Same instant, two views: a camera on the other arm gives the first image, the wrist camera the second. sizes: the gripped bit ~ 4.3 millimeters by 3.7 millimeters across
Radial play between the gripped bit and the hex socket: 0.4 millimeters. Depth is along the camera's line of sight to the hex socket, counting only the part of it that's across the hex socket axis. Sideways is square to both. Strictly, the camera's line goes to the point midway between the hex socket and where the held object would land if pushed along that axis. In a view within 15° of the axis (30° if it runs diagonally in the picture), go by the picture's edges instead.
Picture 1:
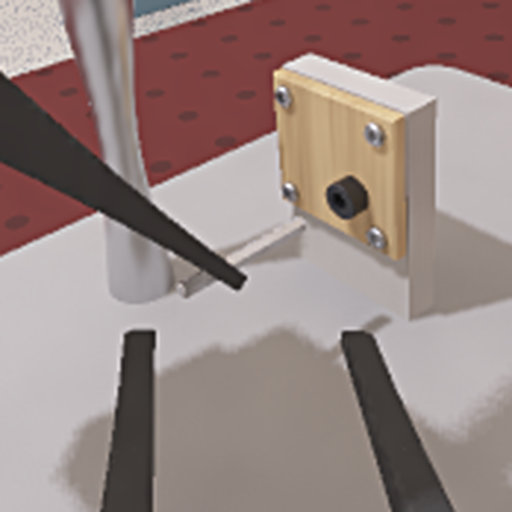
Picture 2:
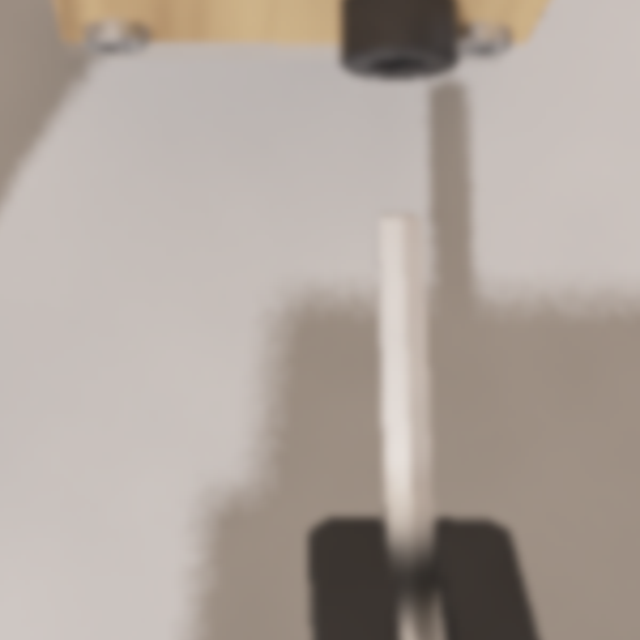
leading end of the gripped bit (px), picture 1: (302,223)
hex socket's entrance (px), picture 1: (338,202)
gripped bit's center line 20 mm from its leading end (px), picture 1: (244,256)
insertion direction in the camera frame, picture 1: [0.80, -0.34, 0.50]
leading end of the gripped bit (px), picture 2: (399,217)
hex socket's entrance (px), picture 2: (399,66)
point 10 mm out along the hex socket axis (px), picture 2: (402,178)
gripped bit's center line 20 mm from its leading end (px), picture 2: (406,454)
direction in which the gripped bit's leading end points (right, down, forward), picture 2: [0.00, -0.95, 0.32]
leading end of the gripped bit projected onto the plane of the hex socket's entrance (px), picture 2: (396,67)
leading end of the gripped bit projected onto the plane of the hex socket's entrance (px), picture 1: (338,202)
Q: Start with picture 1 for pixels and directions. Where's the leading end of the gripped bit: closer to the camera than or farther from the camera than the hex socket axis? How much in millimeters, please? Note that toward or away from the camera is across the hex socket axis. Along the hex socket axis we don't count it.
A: 0.3 mm farther
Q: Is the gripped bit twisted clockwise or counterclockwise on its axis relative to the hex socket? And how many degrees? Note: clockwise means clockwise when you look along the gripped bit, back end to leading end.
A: Can't tell exactly from this view: somewhere between 22° clockwise and 11° counterclockwise. I'd look again from closer, or from another side.
